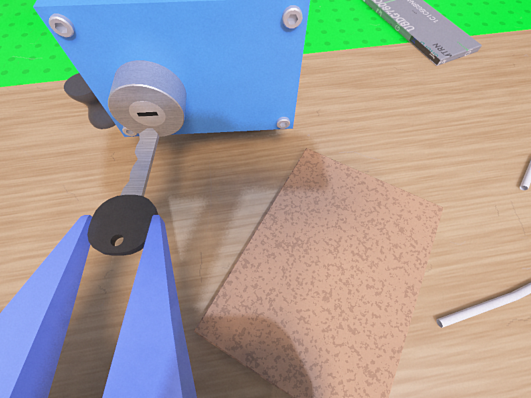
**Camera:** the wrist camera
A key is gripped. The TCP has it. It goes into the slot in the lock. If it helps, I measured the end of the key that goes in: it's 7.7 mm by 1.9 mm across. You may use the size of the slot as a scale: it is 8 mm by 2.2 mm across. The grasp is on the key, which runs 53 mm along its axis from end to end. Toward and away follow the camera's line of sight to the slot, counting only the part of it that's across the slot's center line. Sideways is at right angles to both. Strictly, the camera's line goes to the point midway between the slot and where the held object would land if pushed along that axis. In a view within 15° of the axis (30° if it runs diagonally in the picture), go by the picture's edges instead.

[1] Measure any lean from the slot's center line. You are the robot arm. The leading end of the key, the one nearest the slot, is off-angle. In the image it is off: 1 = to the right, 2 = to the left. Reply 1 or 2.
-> 1
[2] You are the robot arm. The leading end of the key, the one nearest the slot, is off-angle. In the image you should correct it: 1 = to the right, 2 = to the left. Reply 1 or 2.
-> 2
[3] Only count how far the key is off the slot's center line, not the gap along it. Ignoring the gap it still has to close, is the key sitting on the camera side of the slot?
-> No
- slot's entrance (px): (147, 114)
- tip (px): (150, 129)
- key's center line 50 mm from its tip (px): (118, 244)
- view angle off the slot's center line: 48°
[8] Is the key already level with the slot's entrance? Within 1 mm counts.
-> no
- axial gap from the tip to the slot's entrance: 4 mm
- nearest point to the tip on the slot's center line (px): (146, 121)
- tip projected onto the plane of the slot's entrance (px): (151, 123)
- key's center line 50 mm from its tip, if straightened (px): (131, 246)
